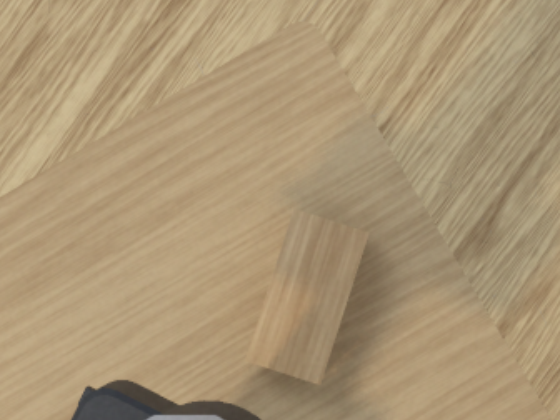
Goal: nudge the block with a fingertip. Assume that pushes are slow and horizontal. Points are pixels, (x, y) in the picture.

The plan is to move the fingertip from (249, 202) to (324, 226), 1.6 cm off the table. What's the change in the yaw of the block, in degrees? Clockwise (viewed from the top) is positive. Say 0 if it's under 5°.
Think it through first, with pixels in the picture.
In the picture, it goes mostly right.
The center of mass is at (307, 295).
The push's line passes above the center of mass.
Pushing right, above the center of mass, turns it clockwise.
Answer: 23
